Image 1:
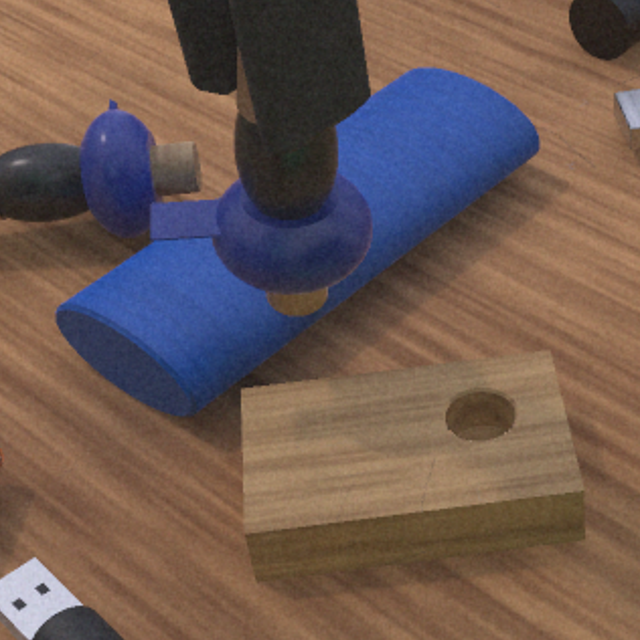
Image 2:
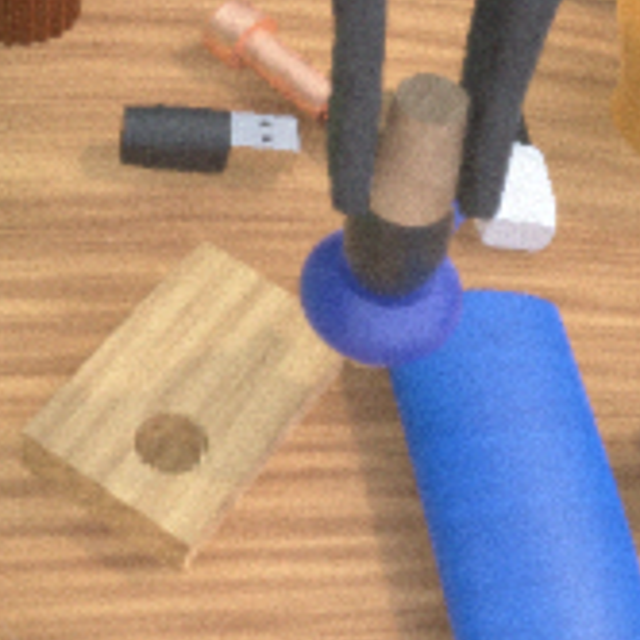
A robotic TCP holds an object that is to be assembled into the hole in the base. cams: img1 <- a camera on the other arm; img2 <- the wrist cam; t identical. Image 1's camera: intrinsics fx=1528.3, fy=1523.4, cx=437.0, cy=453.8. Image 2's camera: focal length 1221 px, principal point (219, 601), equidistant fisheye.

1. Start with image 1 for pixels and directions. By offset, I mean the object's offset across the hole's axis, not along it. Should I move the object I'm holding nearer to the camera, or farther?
I should move it nearer.
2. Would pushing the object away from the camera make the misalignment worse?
Yes
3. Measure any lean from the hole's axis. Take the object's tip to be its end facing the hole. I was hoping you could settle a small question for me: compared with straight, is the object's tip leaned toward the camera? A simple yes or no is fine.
No
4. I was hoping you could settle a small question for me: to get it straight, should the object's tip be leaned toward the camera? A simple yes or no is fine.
Yes
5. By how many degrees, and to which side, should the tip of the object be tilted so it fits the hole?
4.6° to the right
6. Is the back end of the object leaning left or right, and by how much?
Right, 4.6°
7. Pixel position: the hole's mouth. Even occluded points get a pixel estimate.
(480, 413)
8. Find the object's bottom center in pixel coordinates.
(297, 295)
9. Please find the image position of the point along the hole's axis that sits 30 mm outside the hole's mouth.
(467, 241)
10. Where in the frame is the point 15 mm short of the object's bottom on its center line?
(291, 214)
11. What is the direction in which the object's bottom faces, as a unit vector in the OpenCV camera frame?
[-0.02, 0.64, 0.77]
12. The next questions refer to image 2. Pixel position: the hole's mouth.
(169, 440)
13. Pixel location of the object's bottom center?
(367, 345)
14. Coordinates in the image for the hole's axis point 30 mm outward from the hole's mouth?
(202, 317)
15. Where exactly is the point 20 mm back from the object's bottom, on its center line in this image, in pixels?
(390, 258)
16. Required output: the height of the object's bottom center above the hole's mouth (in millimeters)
12.6
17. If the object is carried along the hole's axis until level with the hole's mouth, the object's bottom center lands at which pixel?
(344, 392)
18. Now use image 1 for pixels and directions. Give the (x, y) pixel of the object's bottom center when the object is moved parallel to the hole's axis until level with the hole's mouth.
(309, 362)
